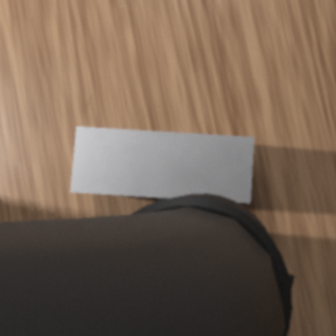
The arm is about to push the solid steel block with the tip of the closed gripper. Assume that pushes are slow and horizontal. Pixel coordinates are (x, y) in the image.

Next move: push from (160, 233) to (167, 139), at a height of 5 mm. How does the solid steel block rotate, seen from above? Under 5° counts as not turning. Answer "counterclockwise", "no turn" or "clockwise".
clockwise
